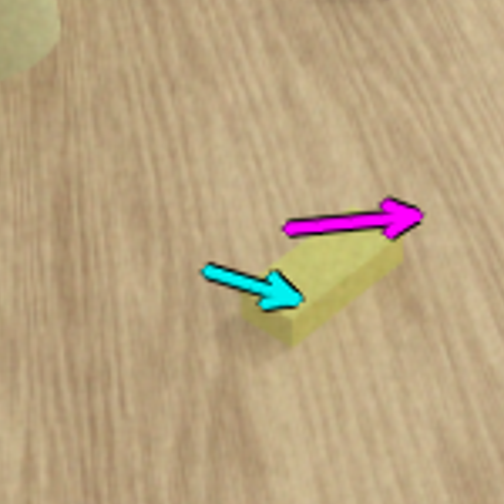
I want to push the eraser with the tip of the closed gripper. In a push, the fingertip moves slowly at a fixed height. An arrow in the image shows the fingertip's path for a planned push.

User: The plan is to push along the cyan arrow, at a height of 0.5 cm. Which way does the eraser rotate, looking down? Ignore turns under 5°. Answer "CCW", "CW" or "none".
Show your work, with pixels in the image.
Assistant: The push goes from (208, 271) to (294, 298).
In the image, it goes mostly right.
The center of mass is at (323, 274).
The push's line passes below the center of mass.
Pushing right, below the center of mass, turns it counterclockwise.
Answer: CCW
